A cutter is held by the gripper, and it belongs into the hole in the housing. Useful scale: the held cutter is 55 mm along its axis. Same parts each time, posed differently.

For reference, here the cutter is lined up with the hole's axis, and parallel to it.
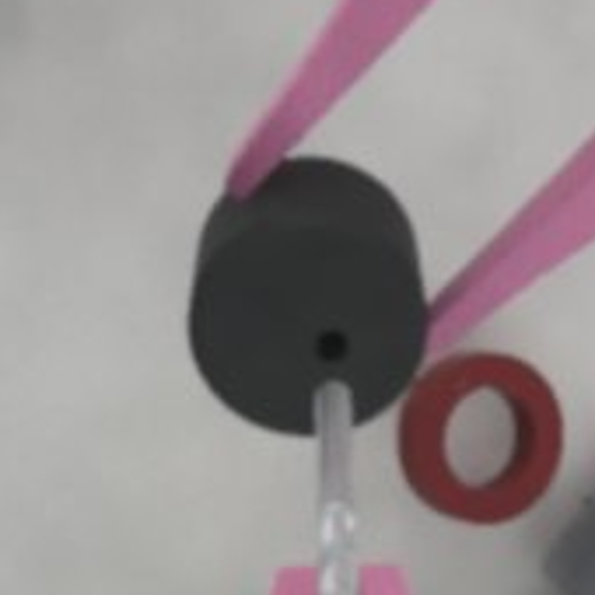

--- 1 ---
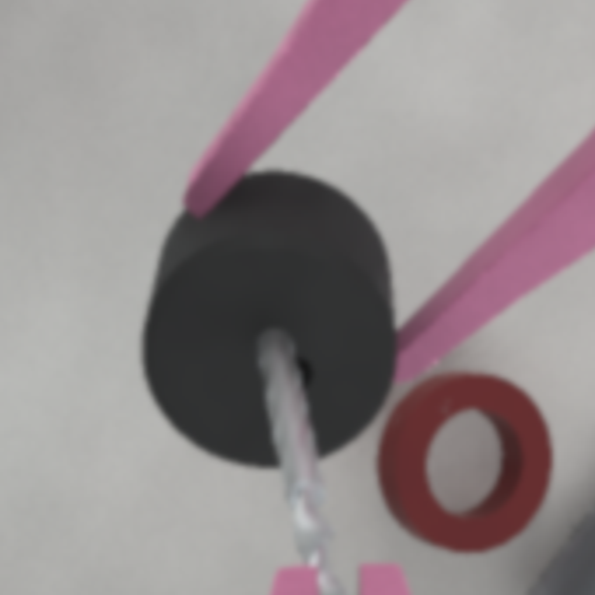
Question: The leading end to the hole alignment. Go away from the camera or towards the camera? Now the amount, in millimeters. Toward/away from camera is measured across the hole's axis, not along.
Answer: Away, 3 mm

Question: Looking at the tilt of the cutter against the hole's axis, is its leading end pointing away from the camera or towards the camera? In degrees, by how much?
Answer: Towards, 7°

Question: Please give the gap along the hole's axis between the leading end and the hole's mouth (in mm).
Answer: 1 mm

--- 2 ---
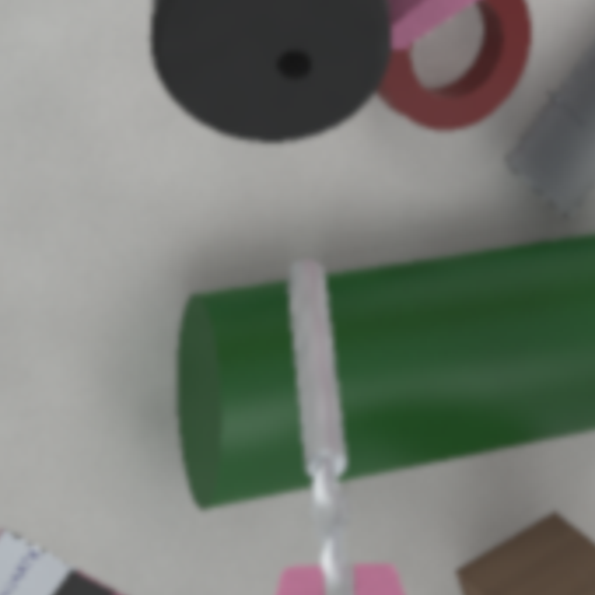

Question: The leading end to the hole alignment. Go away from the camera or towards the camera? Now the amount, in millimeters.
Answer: Towards, 2 mm

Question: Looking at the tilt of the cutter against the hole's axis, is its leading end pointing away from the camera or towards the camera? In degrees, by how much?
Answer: Away, 3°

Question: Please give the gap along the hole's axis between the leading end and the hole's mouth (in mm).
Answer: 28 mm

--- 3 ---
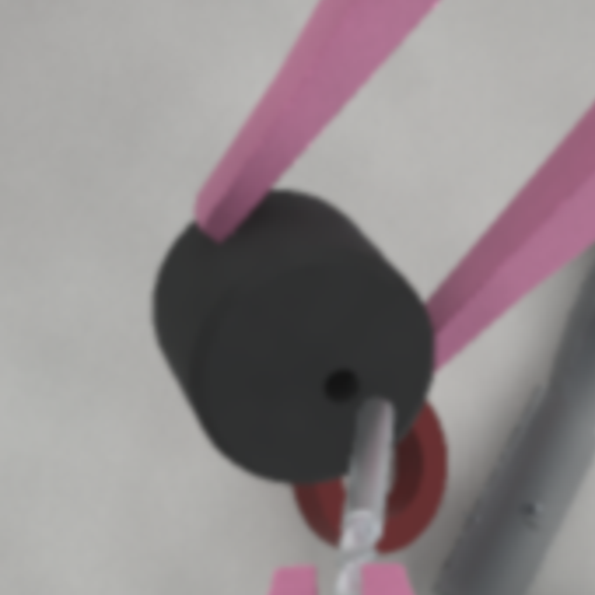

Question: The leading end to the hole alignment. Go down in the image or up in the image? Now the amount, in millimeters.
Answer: Up, 2 mm

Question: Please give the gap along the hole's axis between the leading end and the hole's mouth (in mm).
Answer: 2 mm

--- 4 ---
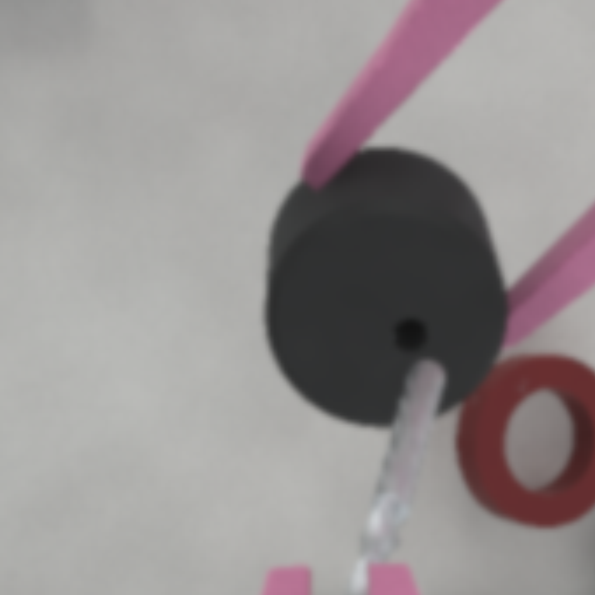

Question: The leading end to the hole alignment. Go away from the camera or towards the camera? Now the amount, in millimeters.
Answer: 0 mm

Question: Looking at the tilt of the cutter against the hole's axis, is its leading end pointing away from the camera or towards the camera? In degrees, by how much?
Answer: Towards, 3°

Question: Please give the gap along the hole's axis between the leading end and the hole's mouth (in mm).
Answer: 11 mm

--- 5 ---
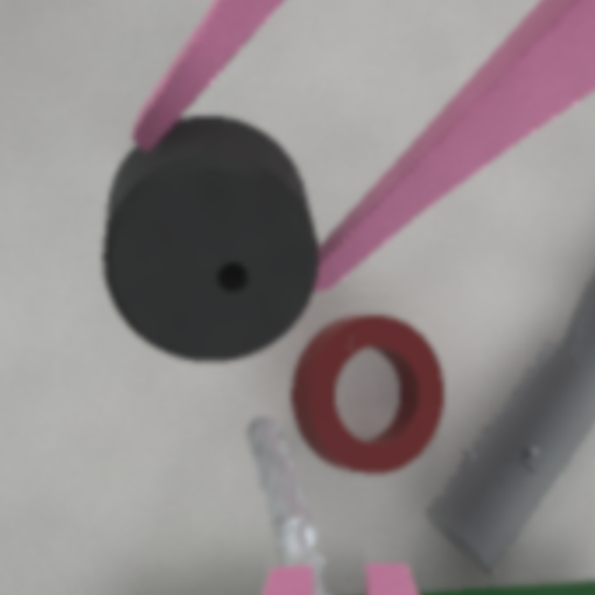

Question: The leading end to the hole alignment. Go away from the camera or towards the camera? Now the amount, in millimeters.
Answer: Towards, 3 mm

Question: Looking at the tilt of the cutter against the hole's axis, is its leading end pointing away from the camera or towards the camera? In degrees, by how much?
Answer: Away, 2°

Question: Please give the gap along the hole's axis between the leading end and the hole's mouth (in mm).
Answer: 36 mm

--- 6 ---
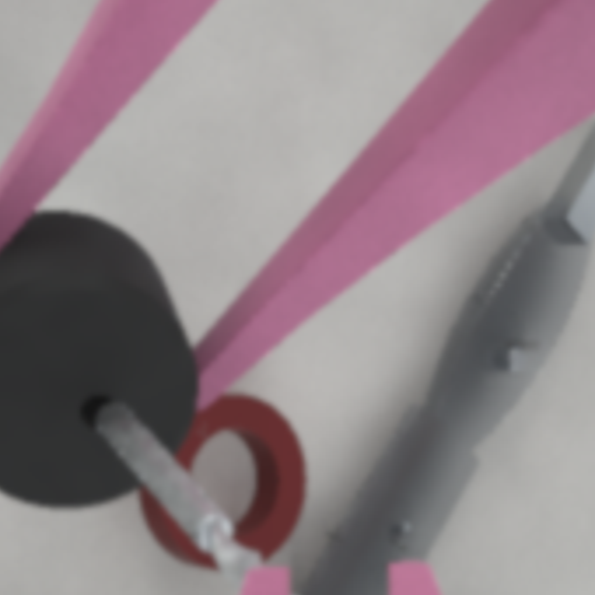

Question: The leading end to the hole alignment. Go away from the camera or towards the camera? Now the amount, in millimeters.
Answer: Away, 1 mm

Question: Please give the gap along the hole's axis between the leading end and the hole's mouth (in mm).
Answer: 4 mm

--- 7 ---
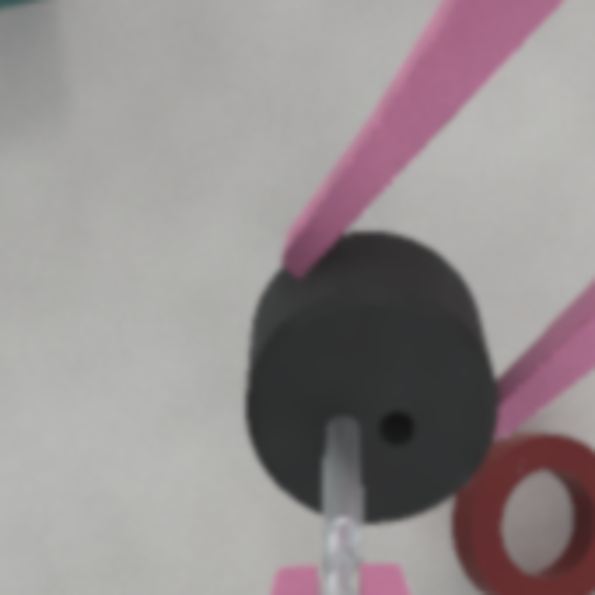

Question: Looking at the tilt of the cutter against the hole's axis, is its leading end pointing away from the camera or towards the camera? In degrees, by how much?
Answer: Away, 2°

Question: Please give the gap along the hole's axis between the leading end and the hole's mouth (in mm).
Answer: 0 mm
